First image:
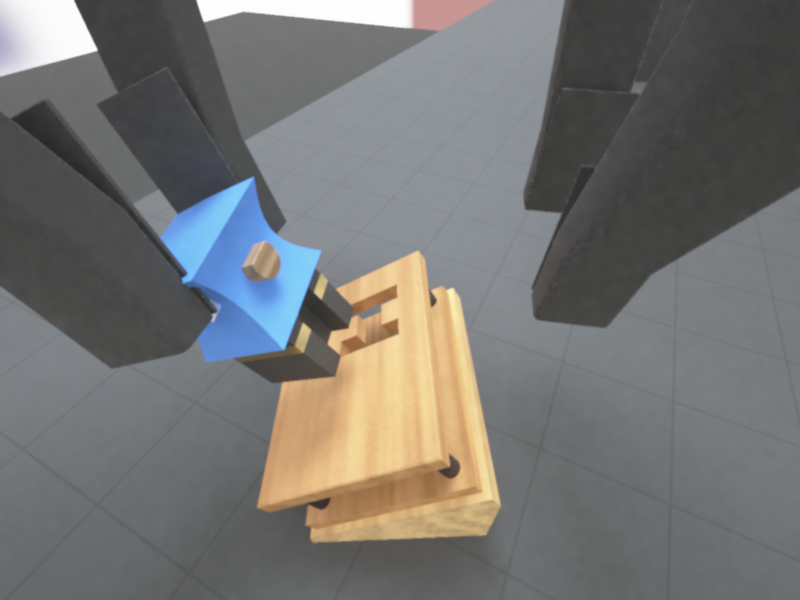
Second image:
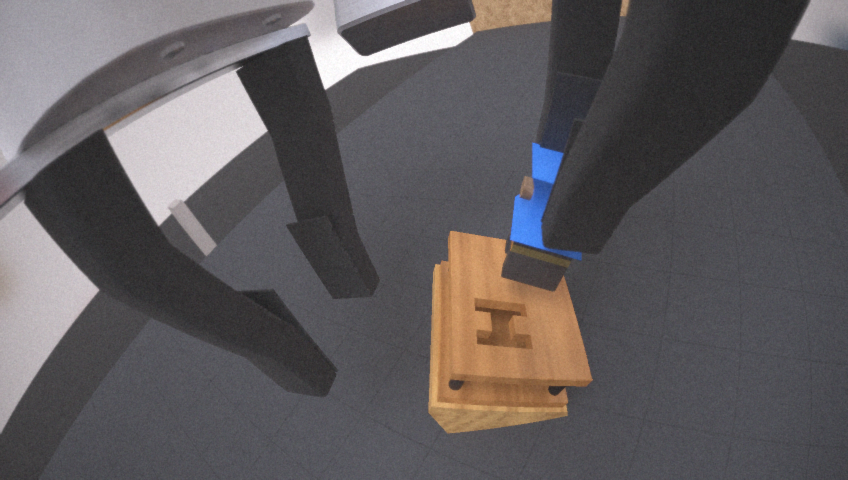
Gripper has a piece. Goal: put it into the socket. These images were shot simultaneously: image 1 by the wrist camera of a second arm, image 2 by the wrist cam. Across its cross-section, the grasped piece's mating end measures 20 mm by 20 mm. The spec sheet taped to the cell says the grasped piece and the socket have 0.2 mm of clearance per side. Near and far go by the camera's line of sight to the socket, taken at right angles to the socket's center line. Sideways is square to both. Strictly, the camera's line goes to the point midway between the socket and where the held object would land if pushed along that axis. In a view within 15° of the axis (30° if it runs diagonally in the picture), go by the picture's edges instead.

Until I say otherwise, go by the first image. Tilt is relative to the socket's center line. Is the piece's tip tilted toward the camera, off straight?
No.

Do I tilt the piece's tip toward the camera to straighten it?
Yes.

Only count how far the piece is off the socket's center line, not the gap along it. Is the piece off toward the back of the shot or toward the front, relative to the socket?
Toward the front

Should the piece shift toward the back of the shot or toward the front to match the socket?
Toward the back

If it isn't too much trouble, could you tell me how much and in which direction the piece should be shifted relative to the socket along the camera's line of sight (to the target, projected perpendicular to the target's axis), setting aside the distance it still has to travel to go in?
8.6 mm away from the camera

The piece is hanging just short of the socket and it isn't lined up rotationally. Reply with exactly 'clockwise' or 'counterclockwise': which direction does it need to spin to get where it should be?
counterclockwise

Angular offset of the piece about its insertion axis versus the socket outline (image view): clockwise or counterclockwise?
clockwise

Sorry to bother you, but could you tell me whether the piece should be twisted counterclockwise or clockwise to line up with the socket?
Counterclockwise

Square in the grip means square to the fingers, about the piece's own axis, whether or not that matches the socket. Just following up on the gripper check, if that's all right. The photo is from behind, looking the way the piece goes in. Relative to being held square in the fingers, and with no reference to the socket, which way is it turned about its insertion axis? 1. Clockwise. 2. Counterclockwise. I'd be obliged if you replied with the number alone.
1

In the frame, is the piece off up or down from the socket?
down

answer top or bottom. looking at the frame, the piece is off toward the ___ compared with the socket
bottom

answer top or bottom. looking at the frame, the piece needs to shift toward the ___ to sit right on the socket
top
